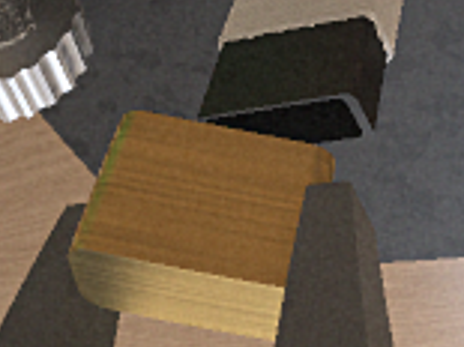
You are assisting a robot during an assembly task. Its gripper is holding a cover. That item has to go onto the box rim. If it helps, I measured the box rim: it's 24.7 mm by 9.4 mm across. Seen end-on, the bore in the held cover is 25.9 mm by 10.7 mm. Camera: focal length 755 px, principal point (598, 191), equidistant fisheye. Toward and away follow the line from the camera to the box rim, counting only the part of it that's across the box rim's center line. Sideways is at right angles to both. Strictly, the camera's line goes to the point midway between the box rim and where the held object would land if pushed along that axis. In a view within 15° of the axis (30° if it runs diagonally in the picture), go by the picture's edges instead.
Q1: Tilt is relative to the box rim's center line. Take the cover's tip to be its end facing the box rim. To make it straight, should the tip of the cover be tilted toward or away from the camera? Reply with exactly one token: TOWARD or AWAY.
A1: TOWARD
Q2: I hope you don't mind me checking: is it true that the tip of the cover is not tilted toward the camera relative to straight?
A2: Yes
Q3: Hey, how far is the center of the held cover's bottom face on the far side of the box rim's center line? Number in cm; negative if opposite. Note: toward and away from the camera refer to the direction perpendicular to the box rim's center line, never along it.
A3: -0.2
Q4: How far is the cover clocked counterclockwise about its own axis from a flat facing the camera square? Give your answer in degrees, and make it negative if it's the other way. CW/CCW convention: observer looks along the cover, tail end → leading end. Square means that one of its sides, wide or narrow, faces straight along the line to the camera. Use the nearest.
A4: 11
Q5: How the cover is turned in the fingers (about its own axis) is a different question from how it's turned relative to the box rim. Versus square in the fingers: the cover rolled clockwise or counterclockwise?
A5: clockwise
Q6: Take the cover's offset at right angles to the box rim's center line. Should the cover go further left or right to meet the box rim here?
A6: right
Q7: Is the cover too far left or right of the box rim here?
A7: left
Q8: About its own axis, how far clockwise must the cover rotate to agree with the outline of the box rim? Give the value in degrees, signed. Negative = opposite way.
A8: -29
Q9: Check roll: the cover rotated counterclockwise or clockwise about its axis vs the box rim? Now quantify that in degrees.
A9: clockwise, 29°
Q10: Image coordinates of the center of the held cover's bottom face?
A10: (226, 159)
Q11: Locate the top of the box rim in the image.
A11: (282, 128)
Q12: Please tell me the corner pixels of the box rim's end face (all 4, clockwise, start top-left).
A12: (192, 119), (352, 92), (377, 138), (223, 159)
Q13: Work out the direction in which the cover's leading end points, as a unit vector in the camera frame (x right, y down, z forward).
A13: [-0.07, -0.78, 0.62]
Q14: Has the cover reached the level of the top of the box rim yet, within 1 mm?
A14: no
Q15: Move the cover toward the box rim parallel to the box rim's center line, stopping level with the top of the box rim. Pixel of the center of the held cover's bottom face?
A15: (241, 107)
